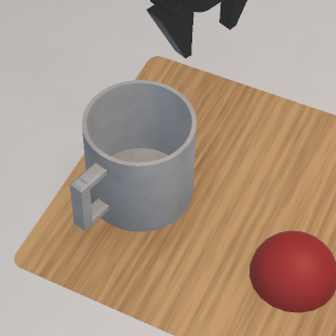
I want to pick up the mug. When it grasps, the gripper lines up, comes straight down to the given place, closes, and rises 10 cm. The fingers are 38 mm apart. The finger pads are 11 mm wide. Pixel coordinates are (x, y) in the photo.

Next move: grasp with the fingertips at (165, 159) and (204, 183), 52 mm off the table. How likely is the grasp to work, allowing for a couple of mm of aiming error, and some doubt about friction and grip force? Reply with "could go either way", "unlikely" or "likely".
likely
